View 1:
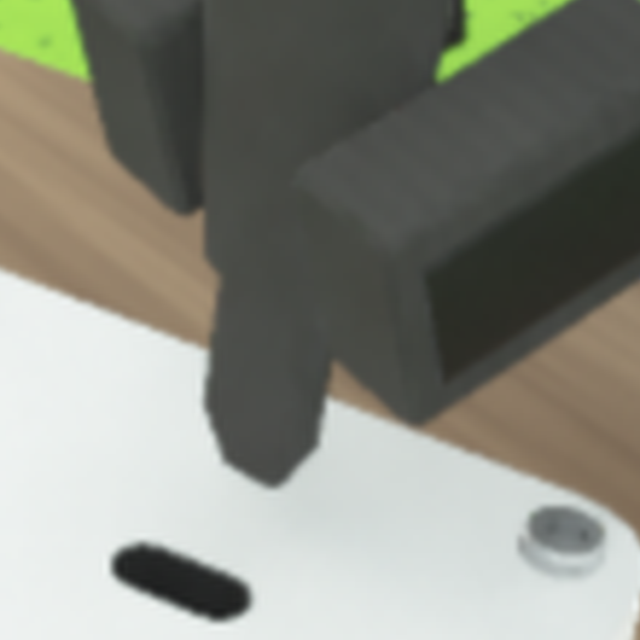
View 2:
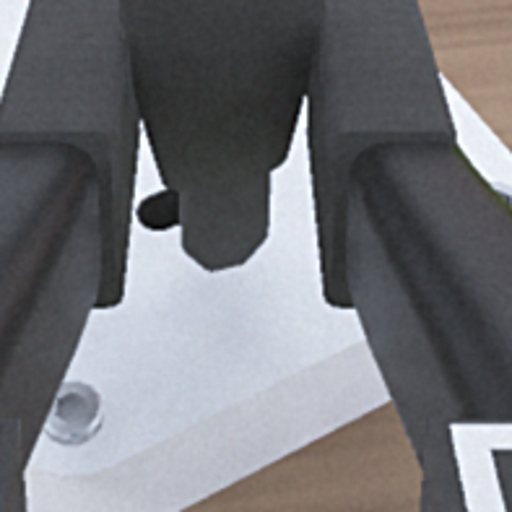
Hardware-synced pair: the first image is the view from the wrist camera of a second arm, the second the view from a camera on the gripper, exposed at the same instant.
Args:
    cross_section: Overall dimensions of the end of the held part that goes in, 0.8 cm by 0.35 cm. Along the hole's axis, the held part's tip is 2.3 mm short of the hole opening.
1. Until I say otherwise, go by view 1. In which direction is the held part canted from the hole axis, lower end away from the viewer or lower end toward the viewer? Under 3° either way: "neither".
neither
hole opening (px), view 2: [180, 203]

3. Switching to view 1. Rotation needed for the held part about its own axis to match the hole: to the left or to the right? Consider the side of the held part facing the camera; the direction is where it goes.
right

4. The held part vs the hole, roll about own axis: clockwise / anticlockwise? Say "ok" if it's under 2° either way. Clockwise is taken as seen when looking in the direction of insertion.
clockwise
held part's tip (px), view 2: [225, 260]

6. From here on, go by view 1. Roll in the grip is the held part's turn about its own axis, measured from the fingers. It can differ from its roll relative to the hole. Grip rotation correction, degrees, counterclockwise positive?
-15.8°
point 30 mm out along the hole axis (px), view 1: [238, 157]
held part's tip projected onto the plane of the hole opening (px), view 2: [225, 274]
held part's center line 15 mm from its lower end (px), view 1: [283, 267]

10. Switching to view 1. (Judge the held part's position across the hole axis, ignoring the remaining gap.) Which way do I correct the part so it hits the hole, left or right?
left
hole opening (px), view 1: [181, 581]
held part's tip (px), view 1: [253, 468]
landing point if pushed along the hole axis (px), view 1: [249, 498]

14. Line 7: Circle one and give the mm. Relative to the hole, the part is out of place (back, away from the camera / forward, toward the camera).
Back, away from the camera, 8.5 mm
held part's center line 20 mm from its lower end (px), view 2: [225, 117]
